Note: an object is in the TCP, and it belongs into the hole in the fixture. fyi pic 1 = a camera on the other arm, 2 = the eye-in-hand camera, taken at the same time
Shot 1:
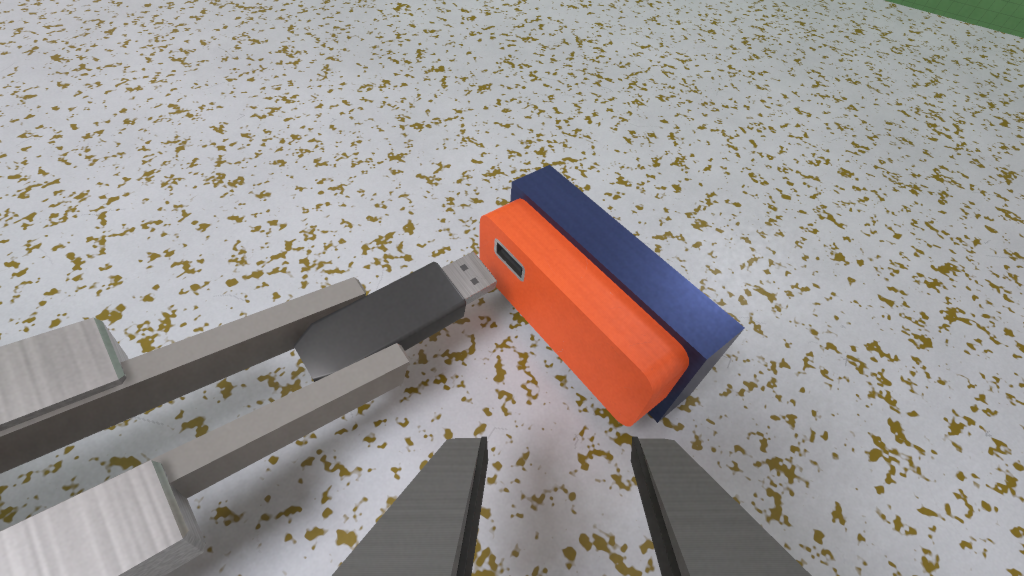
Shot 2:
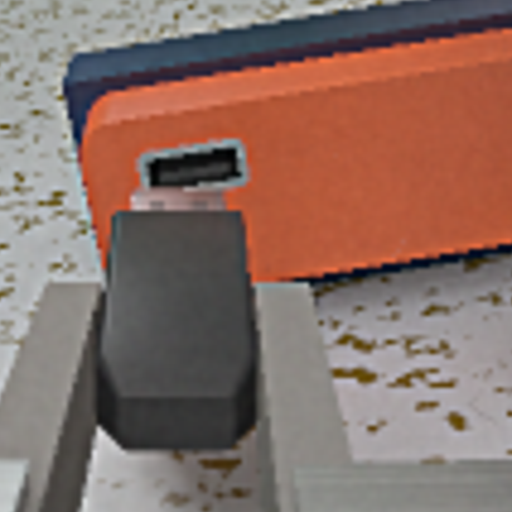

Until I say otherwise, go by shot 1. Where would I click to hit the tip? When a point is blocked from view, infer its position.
(484, 269)
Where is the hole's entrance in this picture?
(509, 259)
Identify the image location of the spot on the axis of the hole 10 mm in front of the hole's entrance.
(481, 274)
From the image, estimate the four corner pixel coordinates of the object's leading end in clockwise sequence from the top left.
(473, 250), (497, 280), (495, 288), (472, 259)
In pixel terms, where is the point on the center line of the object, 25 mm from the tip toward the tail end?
(409, 310)
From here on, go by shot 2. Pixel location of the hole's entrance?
(193, 169)
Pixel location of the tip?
(179, 204)
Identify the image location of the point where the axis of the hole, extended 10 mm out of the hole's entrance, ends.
(192, 197)
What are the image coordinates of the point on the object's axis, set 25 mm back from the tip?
(177, 288)
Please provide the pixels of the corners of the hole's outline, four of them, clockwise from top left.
(145, 160), (235, 145), (241, 178), (151, 192)
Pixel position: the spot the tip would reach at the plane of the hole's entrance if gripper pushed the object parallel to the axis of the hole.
(180, 183)
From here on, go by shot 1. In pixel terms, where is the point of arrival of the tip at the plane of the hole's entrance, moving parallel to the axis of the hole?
(504, 259)
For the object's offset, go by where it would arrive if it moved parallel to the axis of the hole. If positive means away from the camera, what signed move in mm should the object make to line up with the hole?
-2.6 mm
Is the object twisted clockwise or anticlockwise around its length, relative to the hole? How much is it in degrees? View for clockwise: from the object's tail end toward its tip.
10° clockwise
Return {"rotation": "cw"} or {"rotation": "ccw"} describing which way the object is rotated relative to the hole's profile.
{"rotation": "cw"}
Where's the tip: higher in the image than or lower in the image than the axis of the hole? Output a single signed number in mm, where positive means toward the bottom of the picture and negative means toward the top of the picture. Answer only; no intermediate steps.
-0.8
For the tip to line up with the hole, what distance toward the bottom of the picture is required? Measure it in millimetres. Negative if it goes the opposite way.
0.8
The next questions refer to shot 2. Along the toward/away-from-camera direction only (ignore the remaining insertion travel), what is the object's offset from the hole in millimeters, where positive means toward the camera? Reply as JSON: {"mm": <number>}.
{"mm": -2.1}
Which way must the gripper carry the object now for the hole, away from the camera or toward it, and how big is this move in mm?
Toward the camera, 2.1 mm.
